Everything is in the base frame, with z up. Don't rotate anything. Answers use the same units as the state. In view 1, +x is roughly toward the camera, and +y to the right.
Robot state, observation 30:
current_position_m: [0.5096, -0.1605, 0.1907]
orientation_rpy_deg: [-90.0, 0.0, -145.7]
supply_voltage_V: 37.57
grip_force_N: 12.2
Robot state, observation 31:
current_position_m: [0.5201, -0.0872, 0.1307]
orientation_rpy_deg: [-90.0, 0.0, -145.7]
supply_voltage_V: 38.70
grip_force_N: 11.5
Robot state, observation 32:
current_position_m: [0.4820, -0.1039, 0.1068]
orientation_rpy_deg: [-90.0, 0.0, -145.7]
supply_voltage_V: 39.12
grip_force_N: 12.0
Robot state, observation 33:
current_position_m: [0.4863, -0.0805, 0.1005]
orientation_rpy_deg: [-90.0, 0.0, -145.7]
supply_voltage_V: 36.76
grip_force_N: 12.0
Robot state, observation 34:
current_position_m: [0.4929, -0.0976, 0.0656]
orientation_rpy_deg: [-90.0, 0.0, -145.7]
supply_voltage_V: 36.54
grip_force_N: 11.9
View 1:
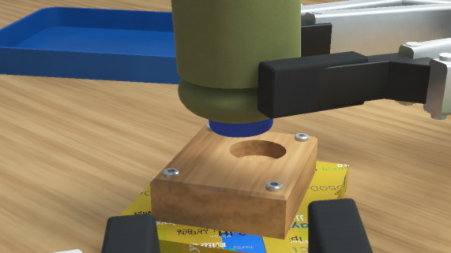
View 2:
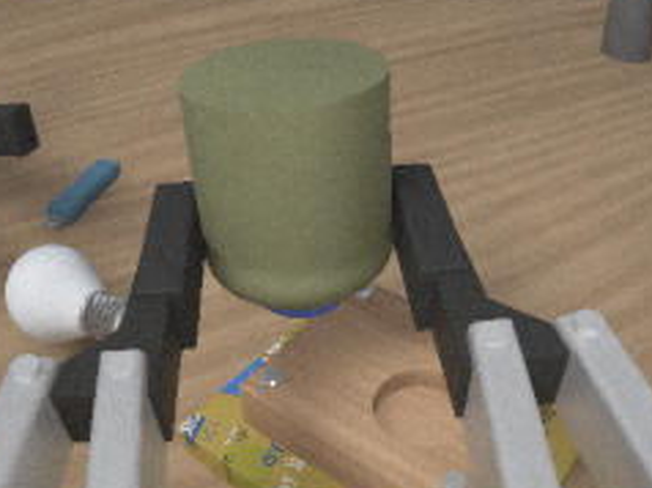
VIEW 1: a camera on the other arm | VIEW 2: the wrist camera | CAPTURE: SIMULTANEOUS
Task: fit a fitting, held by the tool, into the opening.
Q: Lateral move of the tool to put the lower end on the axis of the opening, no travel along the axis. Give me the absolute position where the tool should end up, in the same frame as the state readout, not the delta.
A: [0.4625, -0.0946, 0.0656]
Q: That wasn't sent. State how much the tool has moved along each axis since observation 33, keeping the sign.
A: [0.0066, -0.0171, -0.0349]
